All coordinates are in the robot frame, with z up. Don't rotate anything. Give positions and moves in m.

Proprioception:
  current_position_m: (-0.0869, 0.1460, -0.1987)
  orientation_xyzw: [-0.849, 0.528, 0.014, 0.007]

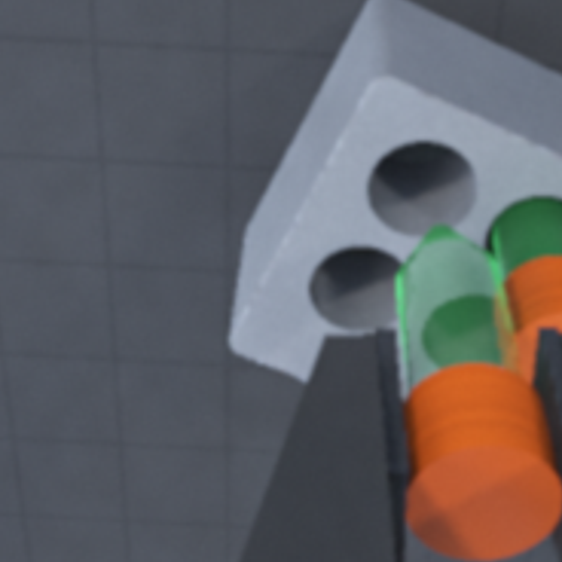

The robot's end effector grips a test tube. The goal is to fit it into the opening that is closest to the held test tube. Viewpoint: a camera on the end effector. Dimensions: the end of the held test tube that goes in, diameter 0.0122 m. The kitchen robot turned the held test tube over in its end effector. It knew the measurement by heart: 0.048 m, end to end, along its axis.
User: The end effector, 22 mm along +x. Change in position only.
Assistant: (0.0220, 0.0000, 0.0000)
